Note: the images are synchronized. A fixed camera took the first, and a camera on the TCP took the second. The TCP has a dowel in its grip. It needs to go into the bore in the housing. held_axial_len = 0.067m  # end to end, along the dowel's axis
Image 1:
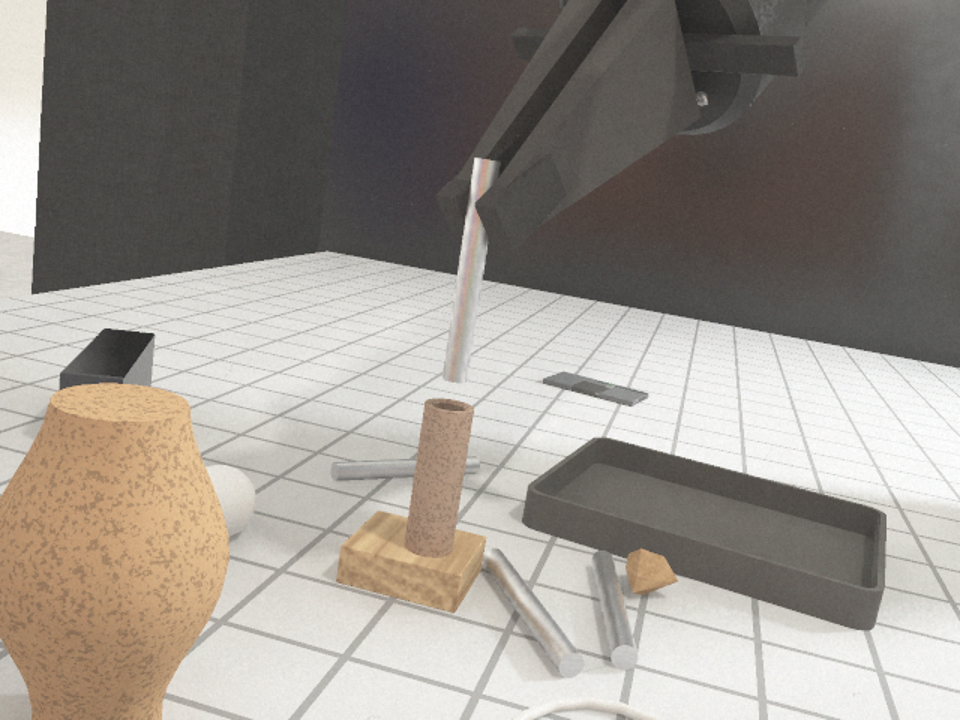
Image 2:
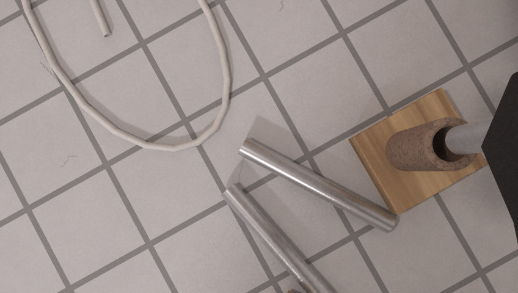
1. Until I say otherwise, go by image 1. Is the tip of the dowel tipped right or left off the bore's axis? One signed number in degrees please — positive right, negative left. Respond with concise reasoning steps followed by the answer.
Tip at (454, 379)
50 mm back along its center line: (478, 218)
If it were straight, that would be at (478, 218)
The difference has a component of 0.1 px left
At about 3.35 px/mm, that's 0.1 / 3.35 = 0.0 mm
Its rear end leans asin(0.0 / 50) = 0° that way
Answer: 0
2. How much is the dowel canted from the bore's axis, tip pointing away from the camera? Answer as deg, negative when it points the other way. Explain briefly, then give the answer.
If it were straight, the dowel would be seen about 76° from end-on
It's seen about 77° from end-on
Its rear end leans 77 - 76 = 1° farther from the camera, so its tip points closer to the camera
Answer: -1
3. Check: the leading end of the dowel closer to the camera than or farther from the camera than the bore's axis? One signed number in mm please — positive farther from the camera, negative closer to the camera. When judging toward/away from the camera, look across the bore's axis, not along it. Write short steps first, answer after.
Image 1: tip at (454, 379), bore at (449, 405)
Image 2: tip at (459, 140), bore at (451, 143)
Let g be the gap along the axis, d the offset away from image 1's camera, and s the offset to the right in image 1
s ≈ 0.3 mm
In image 1 it looks 8.1 mm out along the axis: 0.97 g + 0.26 d = 8.1
In image 2 it looks -0.7 mm across the axis (down is positive): 0.82 d + 0.57 s = -0.7
Solving: g = 8.6 mm, d = -1.1 mm
Answer: -1.1
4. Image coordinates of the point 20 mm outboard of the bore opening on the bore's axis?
(458, 343)
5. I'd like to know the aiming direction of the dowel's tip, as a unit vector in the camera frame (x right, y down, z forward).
[-0.15, 0.97, 0.21]
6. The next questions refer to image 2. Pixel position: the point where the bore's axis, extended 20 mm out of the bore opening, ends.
(481, 139)
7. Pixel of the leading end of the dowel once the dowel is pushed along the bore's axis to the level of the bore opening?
(448, 142)
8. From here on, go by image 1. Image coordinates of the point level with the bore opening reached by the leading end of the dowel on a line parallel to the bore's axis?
(450, 406)
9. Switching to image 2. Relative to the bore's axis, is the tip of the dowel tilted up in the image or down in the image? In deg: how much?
0°
